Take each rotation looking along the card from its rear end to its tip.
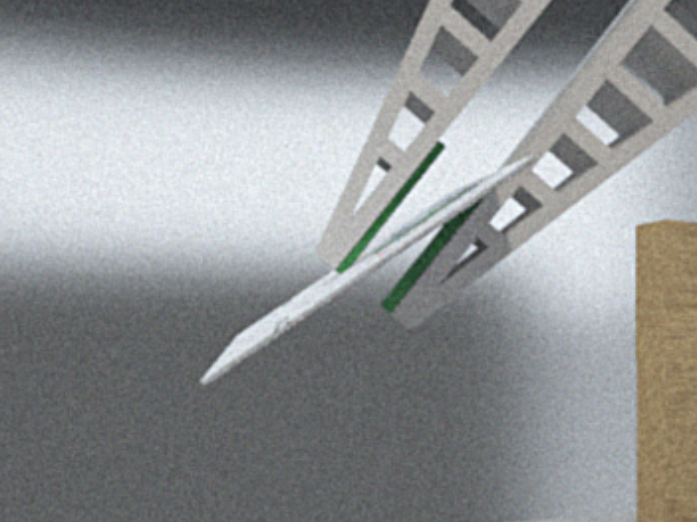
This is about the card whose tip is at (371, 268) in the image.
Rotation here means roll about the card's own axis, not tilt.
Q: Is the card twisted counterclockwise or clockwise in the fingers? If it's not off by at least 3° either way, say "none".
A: Counterclockwise

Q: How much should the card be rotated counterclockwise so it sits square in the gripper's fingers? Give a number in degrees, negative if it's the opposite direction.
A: -17
